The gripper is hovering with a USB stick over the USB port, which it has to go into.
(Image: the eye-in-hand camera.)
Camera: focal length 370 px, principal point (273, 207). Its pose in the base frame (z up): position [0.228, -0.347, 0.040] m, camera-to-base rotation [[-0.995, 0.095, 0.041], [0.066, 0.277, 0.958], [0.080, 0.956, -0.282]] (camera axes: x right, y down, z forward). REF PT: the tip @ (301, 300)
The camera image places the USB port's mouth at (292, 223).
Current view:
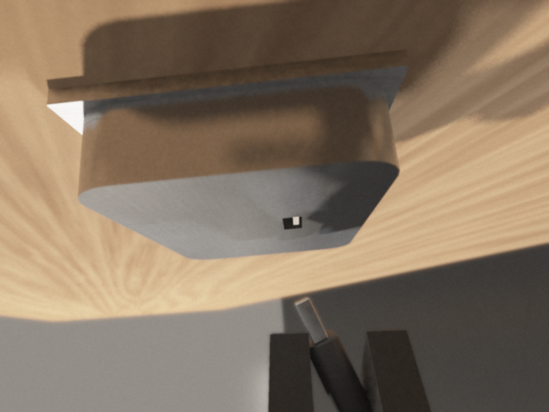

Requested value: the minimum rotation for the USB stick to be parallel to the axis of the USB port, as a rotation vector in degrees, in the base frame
[4, 21, 0]
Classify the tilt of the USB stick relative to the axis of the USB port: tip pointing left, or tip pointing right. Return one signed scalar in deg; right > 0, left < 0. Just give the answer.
-21
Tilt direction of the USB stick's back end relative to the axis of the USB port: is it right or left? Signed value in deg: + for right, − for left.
21
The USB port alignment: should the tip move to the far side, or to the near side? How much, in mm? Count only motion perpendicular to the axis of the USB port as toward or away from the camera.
near side, 24.2 mm
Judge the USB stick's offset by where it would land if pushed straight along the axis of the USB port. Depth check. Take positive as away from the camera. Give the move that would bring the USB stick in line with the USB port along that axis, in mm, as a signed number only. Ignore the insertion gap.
-24.2
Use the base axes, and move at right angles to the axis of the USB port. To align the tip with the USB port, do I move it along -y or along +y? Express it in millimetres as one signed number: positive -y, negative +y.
24.2
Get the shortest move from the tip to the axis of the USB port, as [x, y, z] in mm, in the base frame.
[0.6, -24.2, 0.0]
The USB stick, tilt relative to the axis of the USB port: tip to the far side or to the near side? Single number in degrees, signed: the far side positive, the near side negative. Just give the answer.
-5
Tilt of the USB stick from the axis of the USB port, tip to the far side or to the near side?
near side
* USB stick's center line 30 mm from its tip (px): (348, 398)
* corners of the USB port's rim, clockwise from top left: (282, 218), (302, 216), (302, 228), (284, 229)
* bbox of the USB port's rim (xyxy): [282, 216, 302, 229]
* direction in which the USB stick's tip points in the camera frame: [-0.43, -0.88, 0.21]
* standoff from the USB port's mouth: 18.1 mm
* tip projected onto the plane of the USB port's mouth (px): (295, 241)
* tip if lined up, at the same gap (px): (299, 297)
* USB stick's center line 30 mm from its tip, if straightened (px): (312, 411)
